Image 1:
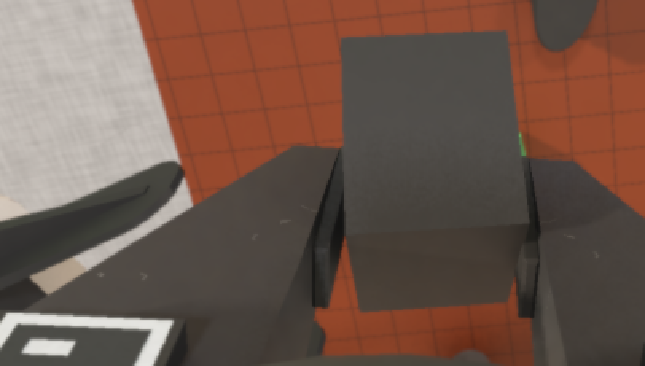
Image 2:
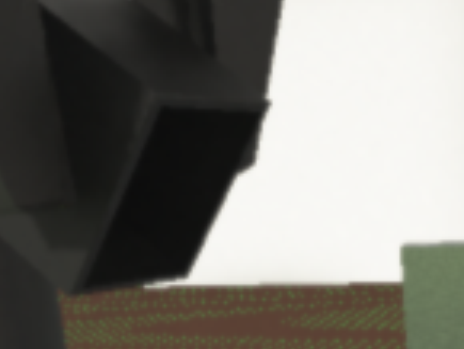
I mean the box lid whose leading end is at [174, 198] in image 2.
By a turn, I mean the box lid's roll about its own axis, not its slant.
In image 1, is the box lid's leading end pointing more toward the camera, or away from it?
away
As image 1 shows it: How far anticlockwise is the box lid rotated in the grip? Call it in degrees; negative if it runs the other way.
7
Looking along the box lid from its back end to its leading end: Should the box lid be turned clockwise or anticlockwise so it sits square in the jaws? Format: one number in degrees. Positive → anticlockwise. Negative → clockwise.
-7
